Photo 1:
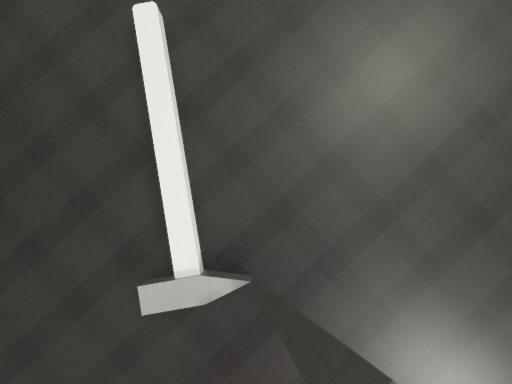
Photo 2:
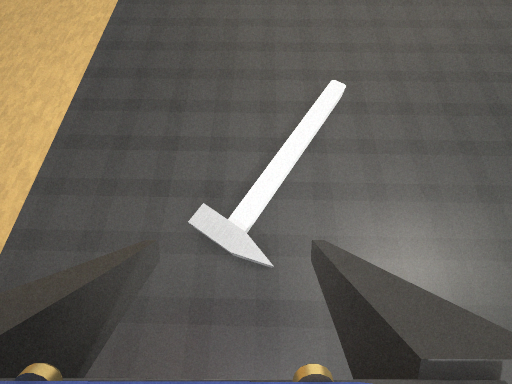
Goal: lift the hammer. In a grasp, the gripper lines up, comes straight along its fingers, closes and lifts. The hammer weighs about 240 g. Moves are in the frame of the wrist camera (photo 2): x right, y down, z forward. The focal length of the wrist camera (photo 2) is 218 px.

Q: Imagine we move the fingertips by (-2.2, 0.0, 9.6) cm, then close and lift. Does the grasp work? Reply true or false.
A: true

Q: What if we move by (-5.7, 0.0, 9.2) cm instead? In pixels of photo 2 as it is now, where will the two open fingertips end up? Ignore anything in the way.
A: (140, 222) and (219, 221)

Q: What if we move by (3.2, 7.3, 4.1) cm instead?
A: (237, 345) and (345, 346)

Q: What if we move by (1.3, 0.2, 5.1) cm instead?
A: (211, 233) and (311, 233)
